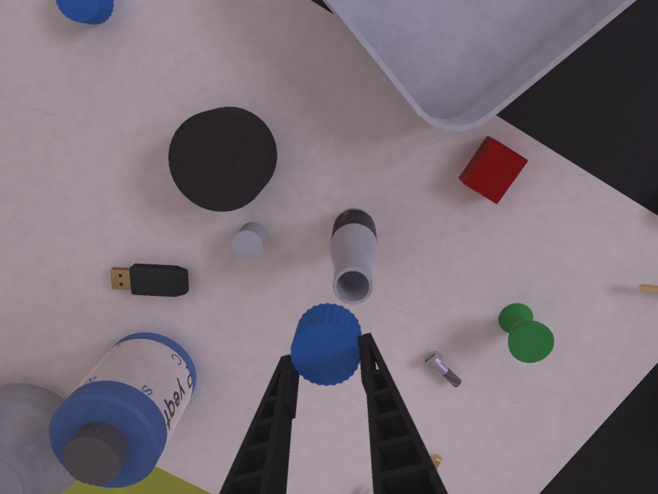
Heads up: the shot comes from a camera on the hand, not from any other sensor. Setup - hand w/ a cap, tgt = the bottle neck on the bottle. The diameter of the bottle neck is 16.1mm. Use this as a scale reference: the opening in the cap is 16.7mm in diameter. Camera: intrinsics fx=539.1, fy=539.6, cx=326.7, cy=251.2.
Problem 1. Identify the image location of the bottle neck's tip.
(352, 286)
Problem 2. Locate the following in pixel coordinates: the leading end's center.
(329, 332)
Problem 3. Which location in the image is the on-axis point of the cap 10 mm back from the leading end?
(326, 347)
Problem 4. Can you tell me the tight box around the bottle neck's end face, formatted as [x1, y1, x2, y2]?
[332, 267, 372, 304]
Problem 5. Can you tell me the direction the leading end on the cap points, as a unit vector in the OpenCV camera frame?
[0.09, -0.32, 0.94]
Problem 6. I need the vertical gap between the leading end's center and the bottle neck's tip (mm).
37.5
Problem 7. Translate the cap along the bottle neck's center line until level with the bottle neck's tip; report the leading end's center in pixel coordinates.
(333, 290)
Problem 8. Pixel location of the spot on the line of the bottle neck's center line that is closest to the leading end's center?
(351, 328)
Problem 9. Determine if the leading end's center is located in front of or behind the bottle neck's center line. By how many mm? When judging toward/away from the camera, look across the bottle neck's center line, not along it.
2.2 mm behind
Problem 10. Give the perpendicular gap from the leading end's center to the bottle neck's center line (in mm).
7.8
